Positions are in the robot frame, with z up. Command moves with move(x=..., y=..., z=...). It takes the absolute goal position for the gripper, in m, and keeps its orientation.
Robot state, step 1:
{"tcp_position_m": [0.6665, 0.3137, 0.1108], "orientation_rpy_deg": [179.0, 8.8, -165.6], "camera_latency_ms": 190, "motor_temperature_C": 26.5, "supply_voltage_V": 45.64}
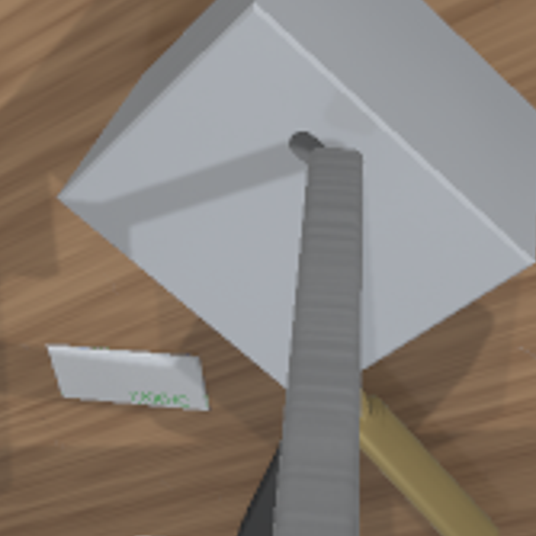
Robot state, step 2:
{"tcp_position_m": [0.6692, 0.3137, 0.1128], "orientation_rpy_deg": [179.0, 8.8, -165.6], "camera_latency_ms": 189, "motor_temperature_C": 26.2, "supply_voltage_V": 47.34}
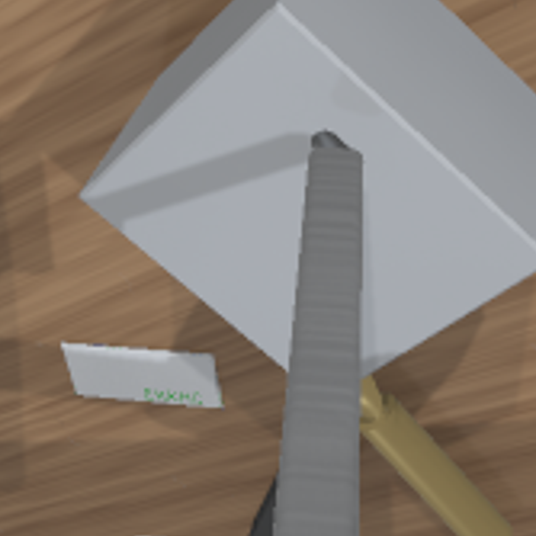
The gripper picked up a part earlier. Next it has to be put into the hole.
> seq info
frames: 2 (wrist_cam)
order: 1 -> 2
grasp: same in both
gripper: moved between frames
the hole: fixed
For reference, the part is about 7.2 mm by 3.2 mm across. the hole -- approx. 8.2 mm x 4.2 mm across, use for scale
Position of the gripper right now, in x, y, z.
[0.6692, 0.3137, 0.1128]
